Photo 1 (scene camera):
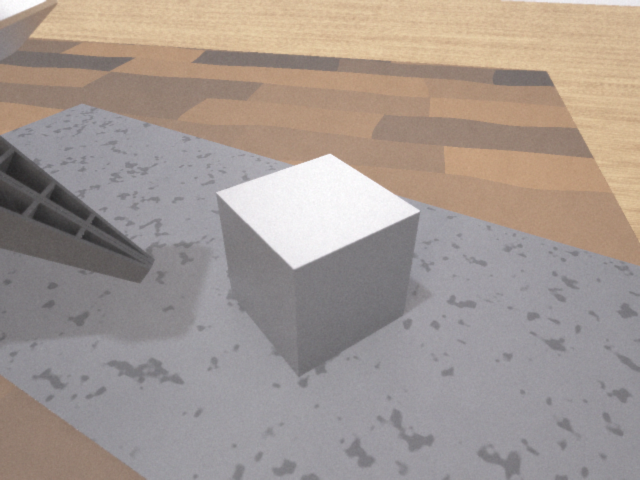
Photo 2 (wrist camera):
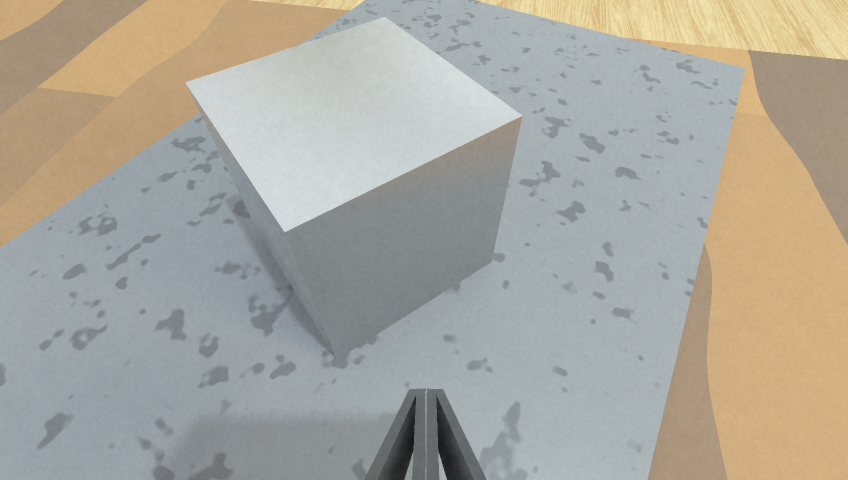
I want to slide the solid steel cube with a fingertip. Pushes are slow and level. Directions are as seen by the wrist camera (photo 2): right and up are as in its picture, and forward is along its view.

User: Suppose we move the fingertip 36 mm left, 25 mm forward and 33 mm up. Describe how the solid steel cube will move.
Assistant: It slides, and turns clockwise by about 20° (seen from above).

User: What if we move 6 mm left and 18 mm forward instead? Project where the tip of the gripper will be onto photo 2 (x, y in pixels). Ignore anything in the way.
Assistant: (401, 382)

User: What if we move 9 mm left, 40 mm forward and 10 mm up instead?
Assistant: (395, 323)

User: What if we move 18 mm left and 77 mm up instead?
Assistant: (335, 28)

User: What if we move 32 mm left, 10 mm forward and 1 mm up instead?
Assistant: (284, 391)

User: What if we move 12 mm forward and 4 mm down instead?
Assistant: (425, 408)
